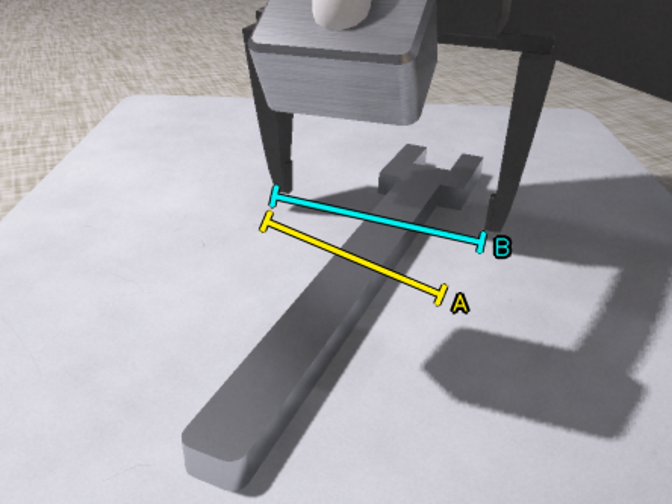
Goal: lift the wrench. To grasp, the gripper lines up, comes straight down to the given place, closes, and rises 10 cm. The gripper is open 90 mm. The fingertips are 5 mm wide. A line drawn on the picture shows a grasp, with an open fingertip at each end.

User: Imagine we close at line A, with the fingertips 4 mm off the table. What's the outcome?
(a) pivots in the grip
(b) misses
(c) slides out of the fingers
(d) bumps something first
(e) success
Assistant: e
